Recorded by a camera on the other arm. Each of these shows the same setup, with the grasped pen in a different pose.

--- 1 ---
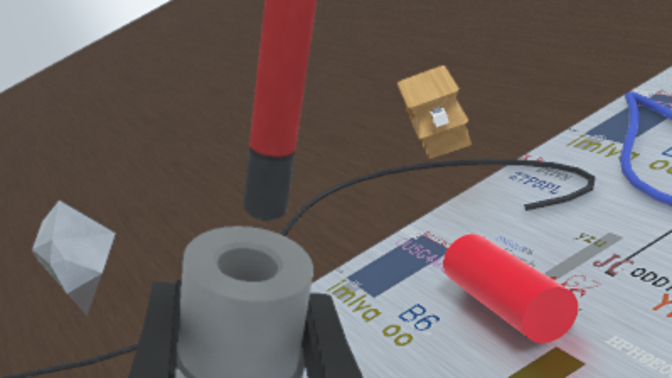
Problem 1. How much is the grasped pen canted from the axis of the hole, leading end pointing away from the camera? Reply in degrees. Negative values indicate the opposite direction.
0
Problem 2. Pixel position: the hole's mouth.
[248, 261]

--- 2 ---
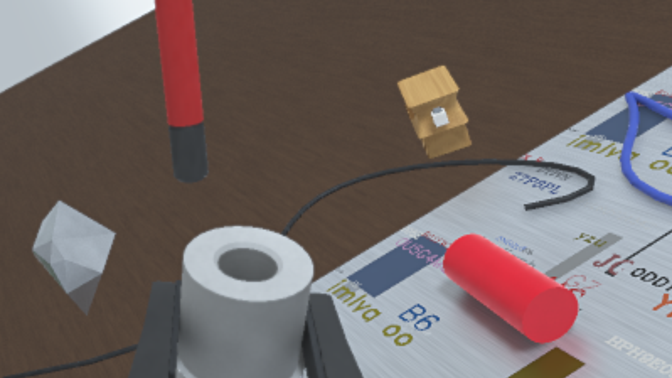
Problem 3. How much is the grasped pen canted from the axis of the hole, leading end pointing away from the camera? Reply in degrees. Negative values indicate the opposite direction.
-8
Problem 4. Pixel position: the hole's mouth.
[248, 261]

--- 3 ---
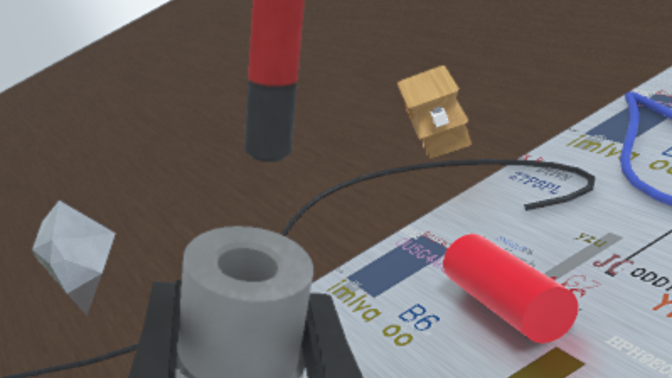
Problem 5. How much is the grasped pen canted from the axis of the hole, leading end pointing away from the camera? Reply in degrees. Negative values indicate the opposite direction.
-5
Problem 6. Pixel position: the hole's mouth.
[248, 261]

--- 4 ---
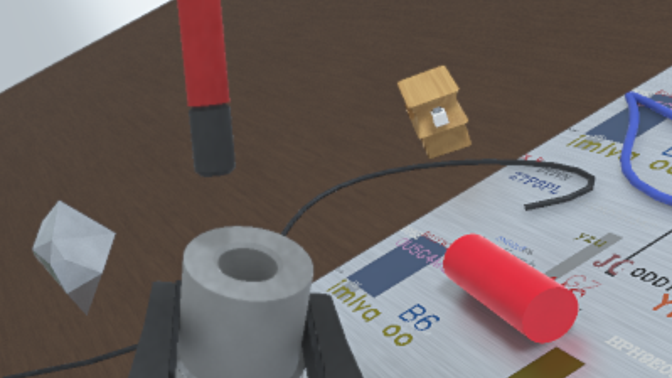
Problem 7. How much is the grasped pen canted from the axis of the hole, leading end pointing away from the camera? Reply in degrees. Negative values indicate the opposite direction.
-19
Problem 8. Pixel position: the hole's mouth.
[248, 261]

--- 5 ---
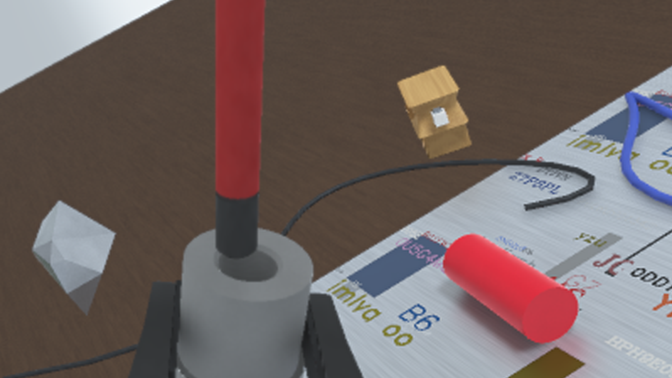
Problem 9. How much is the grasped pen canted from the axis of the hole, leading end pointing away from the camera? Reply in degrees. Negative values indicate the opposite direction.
0
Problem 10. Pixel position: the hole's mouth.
[248, 261]

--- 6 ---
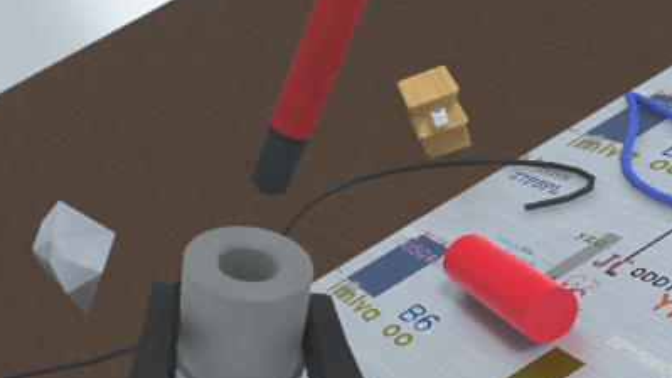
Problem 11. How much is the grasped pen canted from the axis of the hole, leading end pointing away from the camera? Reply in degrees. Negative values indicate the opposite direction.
2
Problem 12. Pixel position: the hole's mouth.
[248, 261]

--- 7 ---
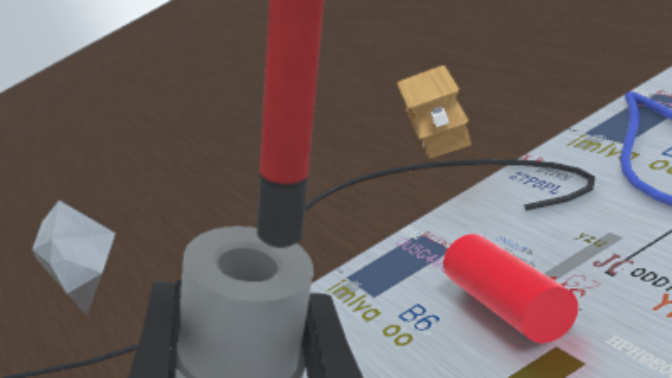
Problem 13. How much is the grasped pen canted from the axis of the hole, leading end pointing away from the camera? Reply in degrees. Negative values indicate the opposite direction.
2
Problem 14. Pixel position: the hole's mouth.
[248, 261]

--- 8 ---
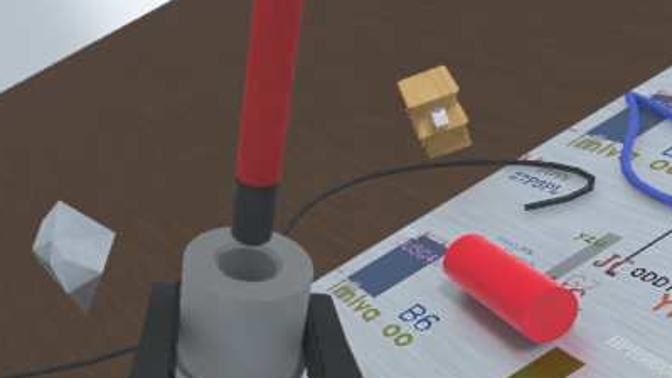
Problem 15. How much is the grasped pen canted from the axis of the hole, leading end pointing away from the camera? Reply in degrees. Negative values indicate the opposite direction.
0
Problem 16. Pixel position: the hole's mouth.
[248, 261]
